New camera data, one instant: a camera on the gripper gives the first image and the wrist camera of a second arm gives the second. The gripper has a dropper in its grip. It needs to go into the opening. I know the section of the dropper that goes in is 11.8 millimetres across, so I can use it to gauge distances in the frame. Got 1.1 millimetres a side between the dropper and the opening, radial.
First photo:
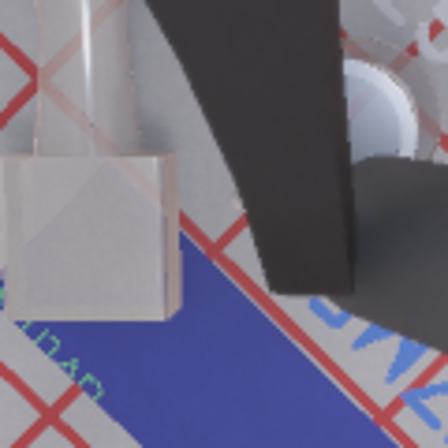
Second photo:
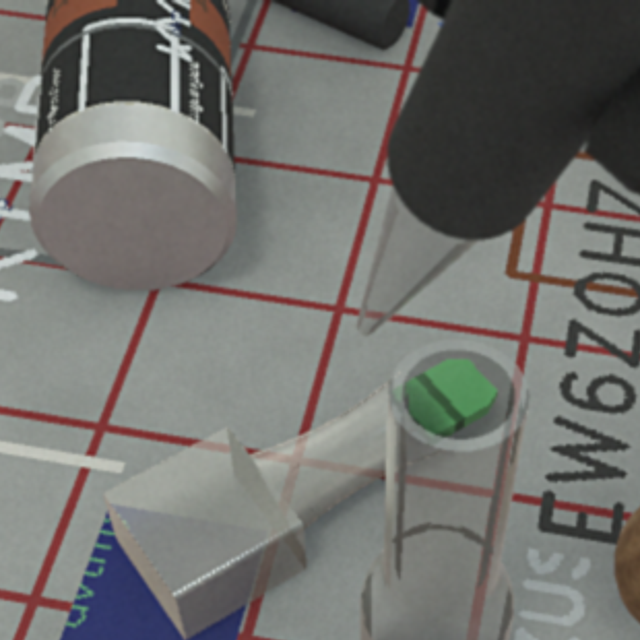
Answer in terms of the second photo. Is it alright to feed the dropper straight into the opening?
No. Swing the dropper's back end 13 degrees to the left and 19 degrees further from the camera, pivoting on its leading end. Shift the dropper 12 mm to the right and 5 mm nearer to the camera. Then guide it straight in.
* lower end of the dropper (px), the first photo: (241, 197)
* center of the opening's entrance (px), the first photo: (340, 136)
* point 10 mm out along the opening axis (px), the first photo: (336, 139)
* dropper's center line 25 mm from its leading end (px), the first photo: (316, 219)
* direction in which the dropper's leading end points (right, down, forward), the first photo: [-0.37, -0.15, 0.92]
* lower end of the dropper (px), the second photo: (365, 326)
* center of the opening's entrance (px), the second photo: (458, 393)
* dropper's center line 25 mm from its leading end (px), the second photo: (416, 243)
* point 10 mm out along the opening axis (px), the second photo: (464, 341)
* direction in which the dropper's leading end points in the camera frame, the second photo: [-0.22, 0.22, 0.95]
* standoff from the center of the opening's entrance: 6 mm
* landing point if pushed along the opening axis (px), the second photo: (365, 359)
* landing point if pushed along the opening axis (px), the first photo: (248, 193)
